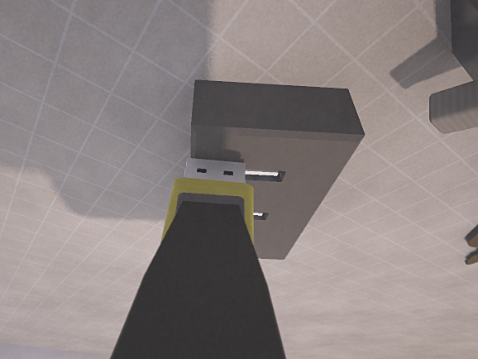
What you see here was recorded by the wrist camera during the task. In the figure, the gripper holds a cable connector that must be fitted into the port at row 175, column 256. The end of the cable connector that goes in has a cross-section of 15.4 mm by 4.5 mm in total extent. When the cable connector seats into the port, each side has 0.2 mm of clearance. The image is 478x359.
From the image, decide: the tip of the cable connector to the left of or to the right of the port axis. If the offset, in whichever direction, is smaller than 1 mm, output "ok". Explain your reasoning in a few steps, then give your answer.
Leading end at (215,165), port at (256,175)
Gap along the axis ≈ 0.8 mm
Pushed straight in, it lands at (215,163)
Its miss has a component of 39.8 px left
Scale that way ≈ 3.65 px/mm
Offset = 39.8 / 3.65 = 10.9 mm
=> Left
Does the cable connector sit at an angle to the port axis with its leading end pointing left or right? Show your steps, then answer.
Leading end at (215,165)
10 mm back along its center line: (212,194)
If it were straight, that would be at (215,196)
The difference has a component of 2.4 px left
At about 4.01 px/mm, that's 2.4 / 4.01 = 0.6 mm
Its rear end leans asin(0.6 / 10) = 3° that way, so its leading end points right
=> Right
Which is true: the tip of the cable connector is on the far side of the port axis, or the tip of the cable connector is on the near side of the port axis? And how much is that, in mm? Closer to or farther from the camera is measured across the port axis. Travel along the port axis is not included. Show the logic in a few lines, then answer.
Leading end at (215,165), port at (256,175)
Gap along the axis ≈ 0.8 mm
Pushed straight in, it lands at (215,163)
Its miss has a component of 13.5 px to the near side
Scale that way ≈ 2.35 px/mm
Offset = 13.5 / 2.35 = 5.7 mm
=> Near side, 5.7 mm
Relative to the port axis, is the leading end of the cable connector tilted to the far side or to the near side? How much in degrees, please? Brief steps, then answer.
If it were straight, the cable connector would be seen about 49° from end-on
It's seen about 45° from end-on
Its rear end leans 49 - 45 = 4° to the near side, so its leading end points to the far side
=> Far side, 4°
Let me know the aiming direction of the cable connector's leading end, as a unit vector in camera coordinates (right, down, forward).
[0.10, -0.78, 0.62]
